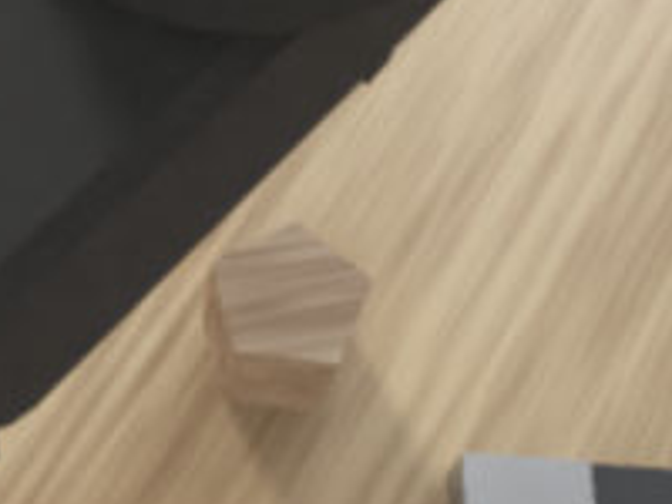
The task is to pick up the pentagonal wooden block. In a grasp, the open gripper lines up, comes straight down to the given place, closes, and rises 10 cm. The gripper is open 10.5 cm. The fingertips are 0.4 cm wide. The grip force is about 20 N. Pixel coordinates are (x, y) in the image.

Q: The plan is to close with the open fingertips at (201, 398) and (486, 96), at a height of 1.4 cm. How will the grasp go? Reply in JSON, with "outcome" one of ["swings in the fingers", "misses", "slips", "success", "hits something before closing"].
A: {"outcome": "success"}
